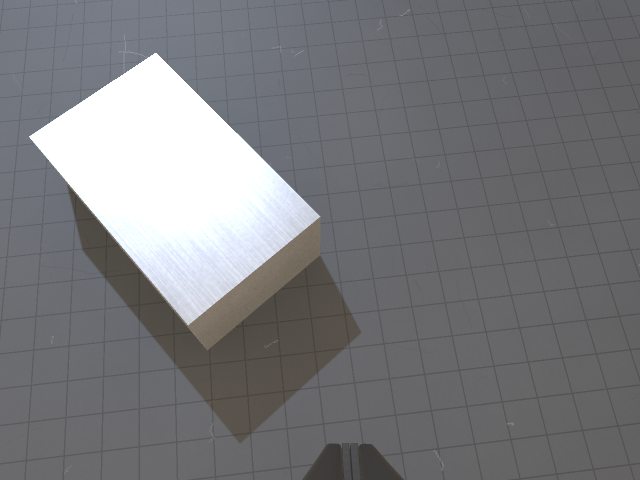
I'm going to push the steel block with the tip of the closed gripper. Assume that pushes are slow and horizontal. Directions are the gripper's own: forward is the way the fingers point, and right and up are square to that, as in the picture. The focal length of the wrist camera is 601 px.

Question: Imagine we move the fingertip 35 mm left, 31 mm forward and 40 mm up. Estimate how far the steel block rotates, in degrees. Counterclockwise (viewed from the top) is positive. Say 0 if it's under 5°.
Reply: 0
